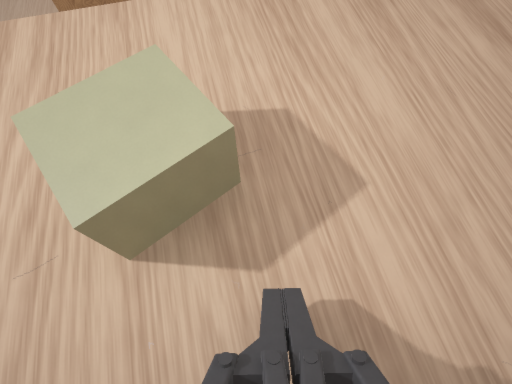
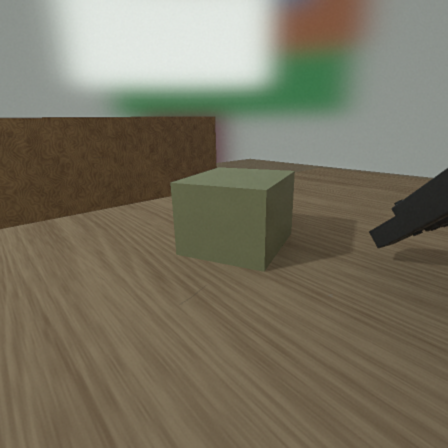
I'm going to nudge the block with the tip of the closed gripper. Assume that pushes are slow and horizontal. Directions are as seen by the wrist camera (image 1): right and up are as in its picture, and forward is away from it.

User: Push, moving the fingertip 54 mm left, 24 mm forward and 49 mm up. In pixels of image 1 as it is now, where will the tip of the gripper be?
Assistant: (172, 188)

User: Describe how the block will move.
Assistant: It slides along with almost no turn.

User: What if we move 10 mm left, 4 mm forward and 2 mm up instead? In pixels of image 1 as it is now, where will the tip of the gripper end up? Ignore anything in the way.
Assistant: (258, 290)
